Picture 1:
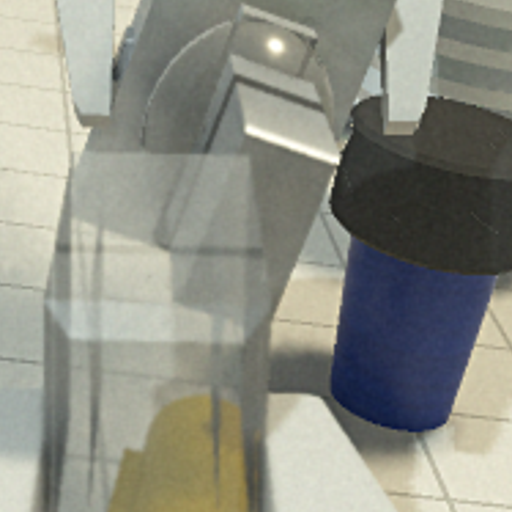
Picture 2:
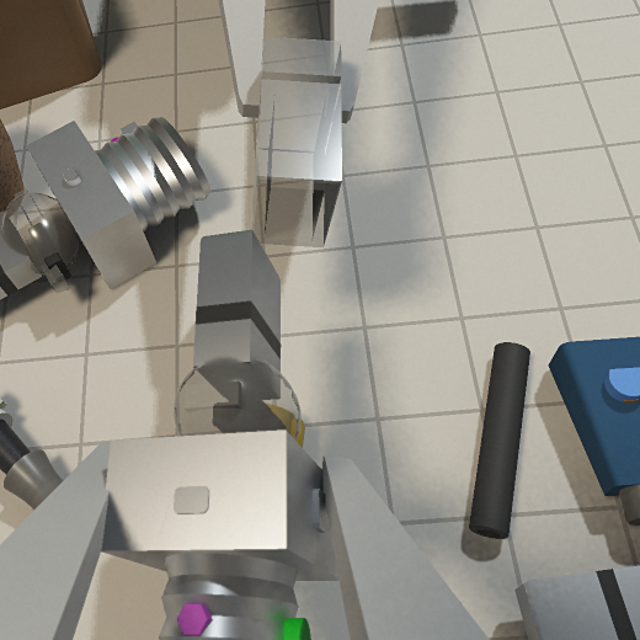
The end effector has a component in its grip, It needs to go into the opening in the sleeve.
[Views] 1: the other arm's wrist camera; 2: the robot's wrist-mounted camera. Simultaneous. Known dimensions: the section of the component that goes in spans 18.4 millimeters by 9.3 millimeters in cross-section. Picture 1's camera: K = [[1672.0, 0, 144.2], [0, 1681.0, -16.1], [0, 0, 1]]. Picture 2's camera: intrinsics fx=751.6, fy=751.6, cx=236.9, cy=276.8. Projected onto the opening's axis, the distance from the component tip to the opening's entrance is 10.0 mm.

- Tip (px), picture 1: [256, 233]
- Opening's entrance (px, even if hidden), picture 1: [157, 287]
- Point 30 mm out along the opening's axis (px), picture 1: [160, 175]
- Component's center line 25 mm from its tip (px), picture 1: [238, 145]
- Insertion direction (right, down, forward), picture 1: [-0.02, 0.20, -0.98]
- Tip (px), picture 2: [242, 257]
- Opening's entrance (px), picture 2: [292, 215]
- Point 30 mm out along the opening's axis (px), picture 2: [288, 368]
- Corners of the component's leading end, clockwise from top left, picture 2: [202, 236], [252, 229], [279, 276], [234, 281]
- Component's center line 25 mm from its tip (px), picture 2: [238, 390]
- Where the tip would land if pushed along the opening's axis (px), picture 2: [245, 209]
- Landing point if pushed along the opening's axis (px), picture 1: [262, 275]

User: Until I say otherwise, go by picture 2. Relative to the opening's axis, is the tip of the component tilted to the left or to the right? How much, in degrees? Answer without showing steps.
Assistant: 2° left

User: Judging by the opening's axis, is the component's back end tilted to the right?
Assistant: Yes

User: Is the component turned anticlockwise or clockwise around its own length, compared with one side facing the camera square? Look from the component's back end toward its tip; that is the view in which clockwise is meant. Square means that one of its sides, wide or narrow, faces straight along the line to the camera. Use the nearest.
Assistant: Anticlockwise

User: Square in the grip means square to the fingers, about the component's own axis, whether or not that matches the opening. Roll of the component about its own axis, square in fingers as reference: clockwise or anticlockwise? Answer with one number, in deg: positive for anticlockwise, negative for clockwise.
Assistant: 19

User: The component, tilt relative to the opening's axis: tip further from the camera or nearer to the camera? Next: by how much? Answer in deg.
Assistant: 1° further

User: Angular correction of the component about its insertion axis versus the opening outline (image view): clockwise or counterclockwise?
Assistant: clockwise

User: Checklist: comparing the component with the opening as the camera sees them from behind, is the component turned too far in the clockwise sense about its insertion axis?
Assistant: No

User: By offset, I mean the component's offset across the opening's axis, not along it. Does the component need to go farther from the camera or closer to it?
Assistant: Farther from the camera, by 2 mm.

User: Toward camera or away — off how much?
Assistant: 2 mm toward the camera.

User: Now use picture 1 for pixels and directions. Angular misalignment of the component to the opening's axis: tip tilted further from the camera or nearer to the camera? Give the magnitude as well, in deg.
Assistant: 1° further

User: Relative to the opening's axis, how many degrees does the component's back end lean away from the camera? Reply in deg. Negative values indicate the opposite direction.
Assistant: -1

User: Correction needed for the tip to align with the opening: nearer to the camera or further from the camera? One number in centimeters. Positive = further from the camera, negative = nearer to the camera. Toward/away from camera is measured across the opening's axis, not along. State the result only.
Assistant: 0.1

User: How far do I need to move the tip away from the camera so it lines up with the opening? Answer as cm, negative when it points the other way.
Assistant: 0.1
